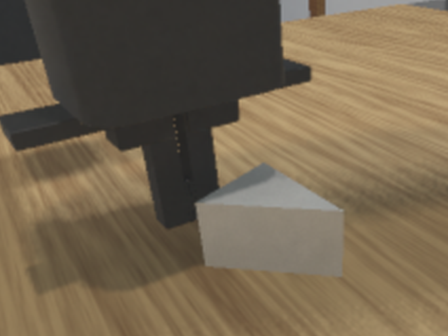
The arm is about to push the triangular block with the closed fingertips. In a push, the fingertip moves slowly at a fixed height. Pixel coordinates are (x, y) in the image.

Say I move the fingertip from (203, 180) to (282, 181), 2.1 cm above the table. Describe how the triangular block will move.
It slides, and turns clockwise by about 35° (seen from above).
